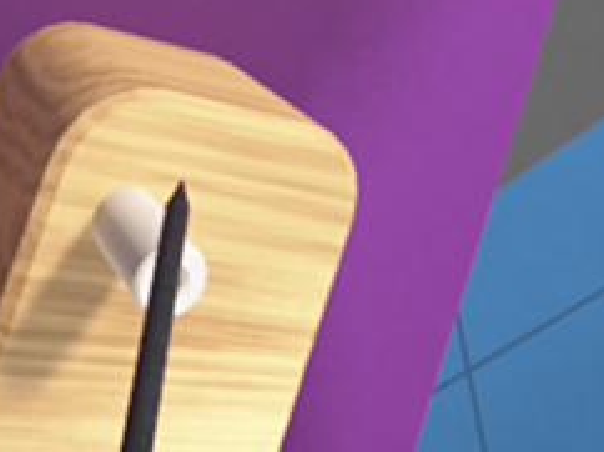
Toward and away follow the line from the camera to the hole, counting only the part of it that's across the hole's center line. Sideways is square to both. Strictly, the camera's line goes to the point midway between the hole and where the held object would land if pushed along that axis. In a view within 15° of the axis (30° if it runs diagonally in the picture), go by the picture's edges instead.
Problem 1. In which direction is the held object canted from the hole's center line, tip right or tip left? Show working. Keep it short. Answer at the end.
Tip at (181, 181)
20 mm back along its center line: (145, 397)
If it were straight, that would be at (290, 296)
The difference has a component of 178.3 px left
At about 16.97 px/mm, that's 178.3 / 16.97 = 10.5 mm
Its back end leans asin(10.5 / 20) = 32° that way, so its tip points right
=> right
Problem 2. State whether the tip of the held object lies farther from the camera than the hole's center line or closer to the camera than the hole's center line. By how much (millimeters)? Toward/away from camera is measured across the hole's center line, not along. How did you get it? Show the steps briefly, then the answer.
Tip at (181, 181), hole at (172, 283)
Gap along the axis ≈ 3.2 mm
Pushed straight in, it lands at (168, 167)
Its miss has a component of 86.6 px closer to the camera
Scale that way ≈ 10.42 px/mm
Offset = 86.6 / 10.42 = 8.3 mm
=> closer, 8.3 mm
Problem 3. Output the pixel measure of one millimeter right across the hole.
12.7
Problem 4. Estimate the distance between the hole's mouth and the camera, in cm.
9.6 cm
